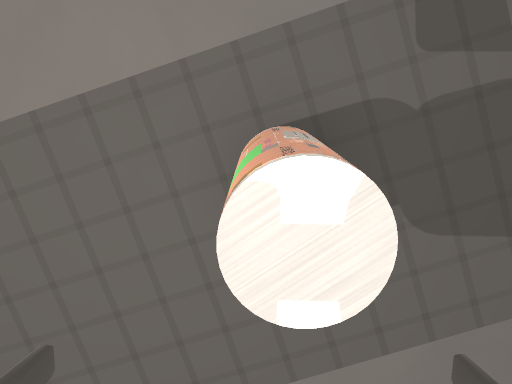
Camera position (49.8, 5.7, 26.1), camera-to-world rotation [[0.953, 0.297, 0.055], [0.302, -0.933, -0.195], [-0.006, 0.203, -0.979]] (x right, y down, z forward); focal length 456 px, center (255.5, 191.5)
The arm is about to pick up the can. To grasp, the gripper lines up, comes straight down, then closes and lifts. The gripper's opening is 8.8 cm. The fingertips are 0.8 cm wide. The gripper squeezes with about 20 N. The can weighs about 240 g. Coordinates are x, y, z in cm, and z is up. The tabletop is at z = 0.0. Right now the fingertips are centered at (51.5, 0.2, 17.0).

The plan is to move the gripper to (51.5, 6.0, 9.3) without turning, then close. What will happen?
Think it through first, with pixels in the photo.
Open fingertips: (182, 103) and (424, 108)
Their height above the table: 9.3 cm
Way in: clear.
Between the pads: nothing. They close 0.9 cm to the side of it.
Answer: The fingers miss it, and close on air.

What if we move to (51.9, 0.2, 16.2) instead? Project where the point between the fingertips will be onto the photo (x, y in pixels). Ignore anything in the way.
(272, 348)

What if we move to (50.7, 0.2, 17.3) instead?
(219, 362)

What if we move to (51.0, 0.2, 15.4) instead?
(236, 321)

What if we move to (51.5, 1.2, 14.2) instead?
(264, 275)
